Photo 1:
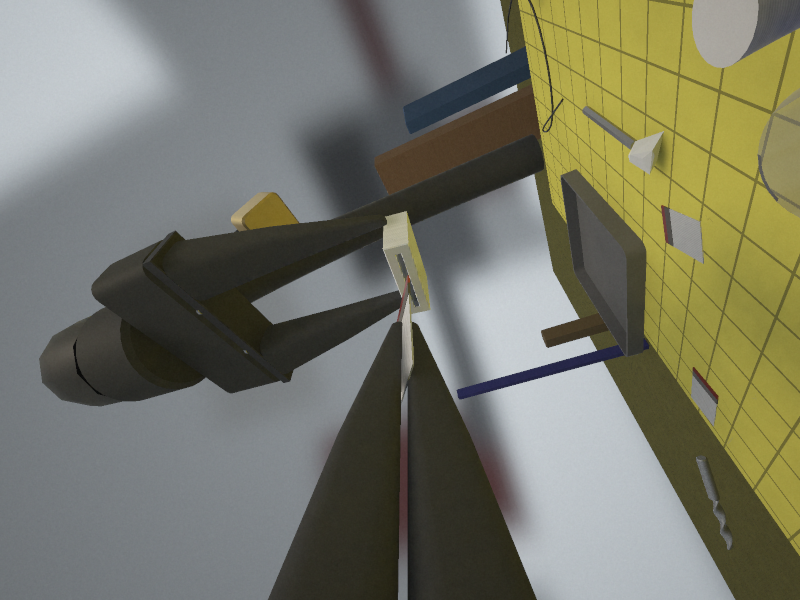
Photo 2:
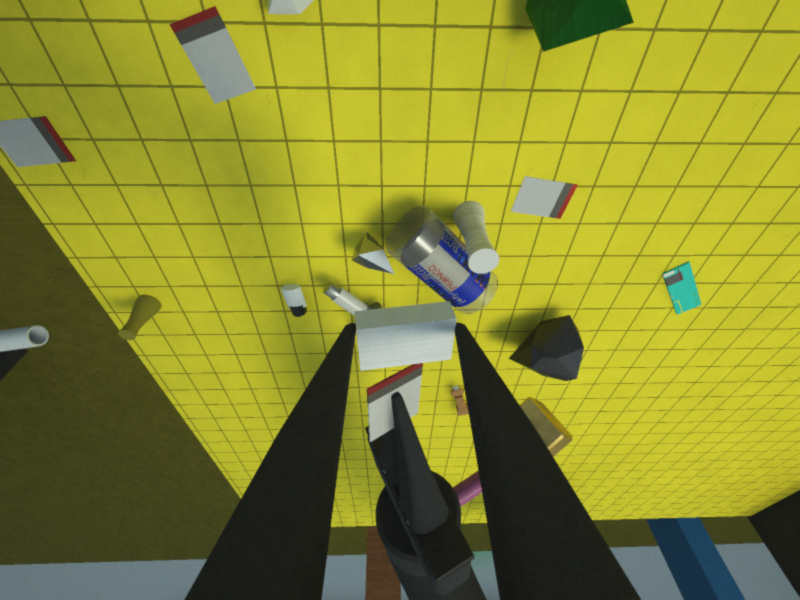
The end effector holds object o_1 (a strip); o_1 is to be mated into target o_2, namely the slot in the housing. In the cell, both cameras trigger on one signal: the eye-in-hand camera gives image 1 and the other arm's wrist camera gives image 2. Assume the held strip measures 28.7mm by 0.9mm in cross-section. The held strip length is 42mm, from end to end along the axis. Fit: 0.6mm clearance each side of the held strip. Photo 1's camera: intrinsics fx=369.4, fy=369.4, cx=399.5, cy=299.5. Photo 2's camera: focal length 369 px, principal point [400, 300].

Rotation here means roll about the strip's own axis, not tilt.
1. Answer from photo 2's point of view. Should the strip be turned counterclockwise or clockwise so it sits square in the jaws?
clockwise
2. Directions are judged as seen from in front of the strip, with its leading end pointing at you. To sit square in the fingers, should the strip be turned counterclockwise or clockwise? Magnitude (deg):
8° clockwise
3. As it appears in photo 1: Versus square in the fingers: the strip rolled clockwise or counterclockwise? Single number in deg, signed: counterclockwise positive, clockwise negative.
-8
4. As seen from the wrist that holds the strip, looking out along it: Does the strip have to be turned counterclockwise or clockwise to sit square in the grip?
counterclockwise
